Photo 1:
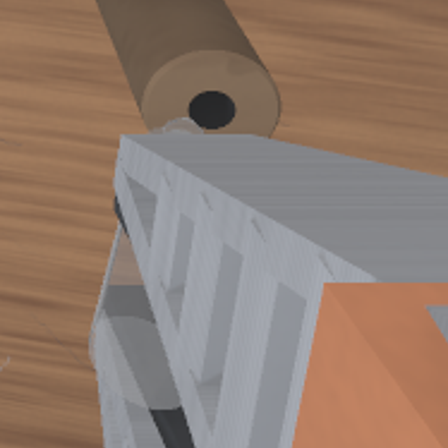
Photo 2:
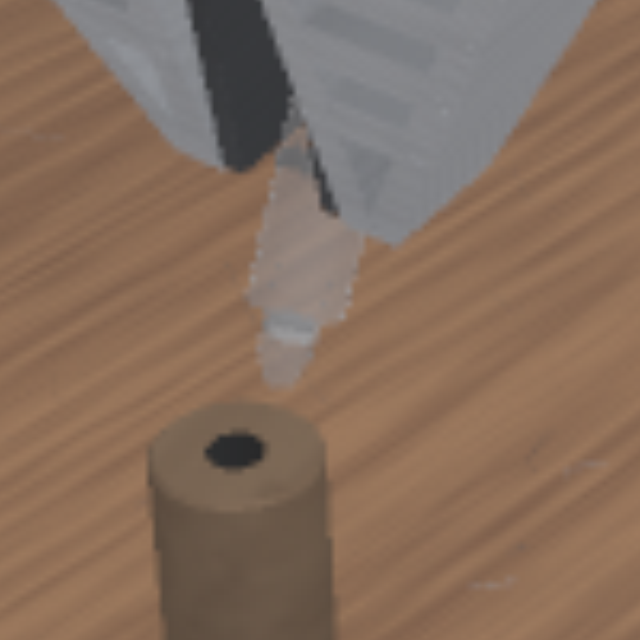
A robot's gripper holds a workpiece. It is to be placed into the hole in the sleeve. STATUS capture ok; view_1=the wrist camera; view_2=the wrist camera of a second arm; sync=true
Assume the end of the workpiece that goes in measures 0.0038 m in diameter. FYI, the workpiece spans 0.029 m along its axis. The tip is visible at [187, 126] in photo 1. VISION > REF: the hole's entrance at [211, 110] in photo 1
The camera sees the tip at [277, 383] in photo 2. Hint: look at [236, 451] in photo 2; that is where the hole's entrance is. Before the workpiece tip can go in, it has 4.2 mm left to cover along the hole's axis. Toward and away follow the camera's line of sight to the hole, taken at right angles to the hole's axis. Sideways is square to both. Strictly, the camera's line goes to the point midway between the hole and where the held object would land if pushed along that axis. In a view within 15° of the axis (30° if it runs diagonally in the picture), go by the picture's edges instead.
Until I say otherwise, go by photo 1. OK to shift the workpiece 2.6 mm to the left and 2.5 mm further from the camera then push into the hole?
Not yet. That move goes the wrong way. Swing the workpiece's back end 18 degrees to the right and 12 degrees further from the camera, pivoting on its tip. Move the workpiece 2.6 mm to the right and 2.5 mm further from the camera. Then slide it straight in.
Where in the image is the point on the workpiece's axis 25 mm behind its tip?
[150, 317]
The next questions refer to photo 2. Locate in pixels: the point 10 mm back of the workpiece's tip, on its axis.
[308, 250]
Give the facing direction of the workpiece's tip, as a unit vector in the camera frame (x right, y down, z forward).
[-0.24, 0.91, 0.35]
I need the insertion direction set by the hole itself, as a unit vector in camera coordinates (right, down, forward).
[0.00, 0.80, 0.60]
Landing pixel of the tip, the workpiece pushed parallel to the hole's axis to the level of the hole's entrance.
[280, 432]
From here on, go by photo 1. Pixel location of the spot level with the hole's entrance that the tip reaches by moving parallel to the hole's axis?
[174, 97]
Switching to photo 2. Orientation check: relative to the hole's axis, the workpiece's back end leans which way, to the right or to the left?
right
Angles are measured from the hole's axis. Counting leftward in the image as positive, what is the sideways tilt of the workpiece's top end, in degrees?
-16°
